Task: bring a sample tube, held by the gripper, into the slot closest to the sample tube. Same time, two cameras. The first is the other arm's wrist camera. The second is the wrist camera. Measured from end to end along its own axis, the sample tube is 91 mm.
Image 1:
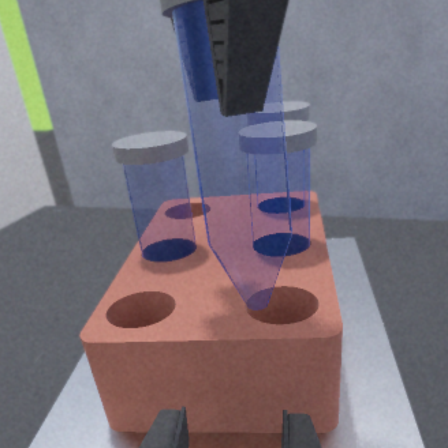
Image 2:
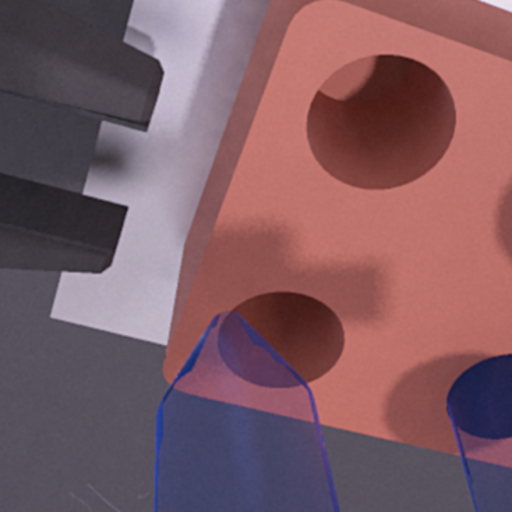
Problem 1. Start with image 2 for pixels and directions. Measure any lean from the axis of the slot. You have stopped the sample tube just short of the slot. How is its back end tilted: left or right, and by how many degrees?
Right, 7°

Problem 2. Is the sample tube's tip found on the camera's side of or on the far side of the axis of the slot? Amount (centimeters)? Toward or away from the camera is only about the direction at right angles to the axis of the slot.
1.2 cm to the camera's side

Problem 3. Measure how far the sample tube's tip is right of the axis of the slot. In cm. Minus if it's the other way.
-1.1

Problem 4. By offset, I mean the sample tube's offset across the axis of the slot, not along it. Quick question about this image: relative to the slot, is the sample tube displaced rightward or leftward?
It's displaced leftward.
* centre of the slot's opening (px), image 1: (281, 304)
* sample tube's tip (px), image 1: (257, 305)
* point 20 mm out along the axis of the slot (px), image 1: (279, 254)
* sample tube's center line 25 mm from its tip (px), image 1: (249, 233)
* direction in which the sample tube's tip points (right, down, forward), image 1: [0.13, 0.89, 0.44]
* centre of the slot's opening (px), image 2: (281, 341)
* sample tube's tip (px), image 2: (227, 324)
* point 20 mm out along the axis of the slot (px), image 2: (283, 415)
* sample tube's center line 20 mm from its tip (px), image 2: (235, 401)
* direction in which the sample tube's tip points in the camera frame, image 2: [-0.16, -0.48, 0.86]
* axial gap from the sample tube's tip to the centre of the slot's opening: 0.8 cm
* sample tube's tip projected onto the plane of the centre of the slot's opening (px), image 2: (229, 297)
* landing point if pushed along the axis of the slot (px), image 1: (259, 325)
